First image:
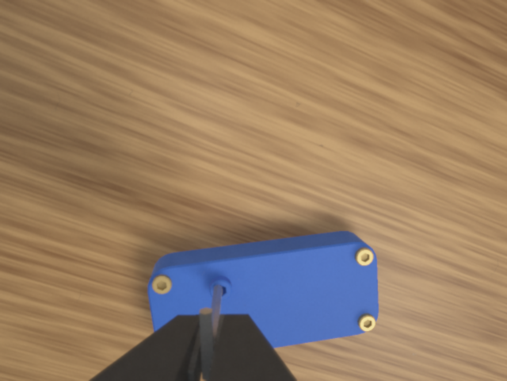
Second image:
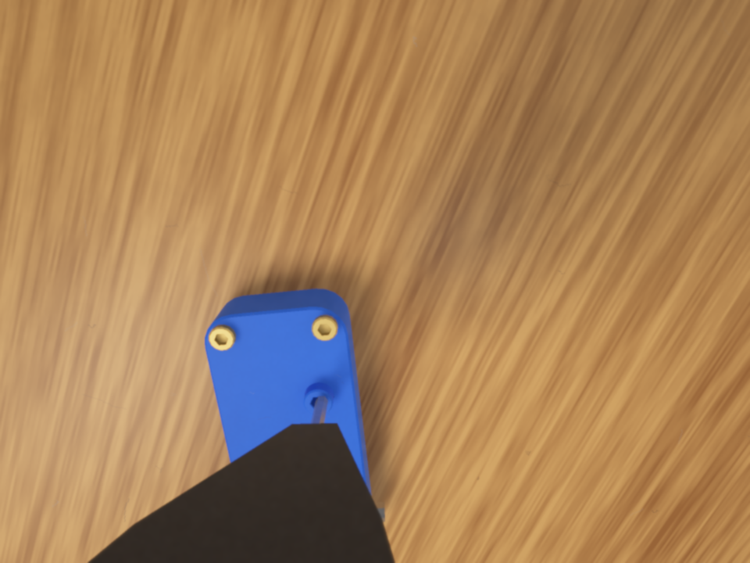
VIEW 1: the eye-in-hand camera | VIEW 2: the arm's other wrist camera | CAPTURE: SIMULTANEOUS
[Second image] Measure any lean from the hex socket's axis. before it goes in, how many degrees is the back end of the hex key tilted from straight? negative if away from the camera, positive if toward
+5°

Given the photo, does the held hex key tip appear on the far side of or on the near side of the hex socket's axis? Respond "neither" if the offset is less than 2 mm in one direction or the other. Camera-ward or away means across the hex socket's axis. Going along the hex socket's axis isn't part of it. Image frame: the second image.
neither

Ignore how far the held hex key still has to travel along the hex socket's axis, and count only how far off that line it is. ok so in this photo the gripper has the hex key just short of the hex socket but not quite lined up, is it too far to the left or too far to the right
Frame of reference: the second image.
too far to the right

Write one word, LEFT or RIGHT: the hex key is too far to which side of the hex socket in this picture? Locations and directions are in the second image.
RIGHT
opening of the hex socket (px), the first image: [220, 290]
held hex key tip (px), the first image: [218, 288]
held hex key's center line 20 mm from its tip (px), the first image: [214, 318]
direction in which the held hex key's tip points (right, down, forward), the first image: [-0.04, -0.20, 0.98]
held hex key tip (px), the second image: [321, 400]
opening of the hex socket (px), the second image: [318, 403]
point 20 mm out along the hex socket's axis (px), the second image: [310, 451]
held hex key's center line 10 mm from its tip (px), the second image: [318, 419]
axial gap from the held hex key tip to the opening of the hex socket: 0.0003 m
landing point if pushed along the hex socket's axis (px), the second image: [322, 400]
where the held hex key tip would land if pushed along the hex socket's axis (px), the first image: [218, 288]

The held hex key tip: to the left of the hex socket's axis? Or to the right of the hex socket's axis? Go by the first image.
left

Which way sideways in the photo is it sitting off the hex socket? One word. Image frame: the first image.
left
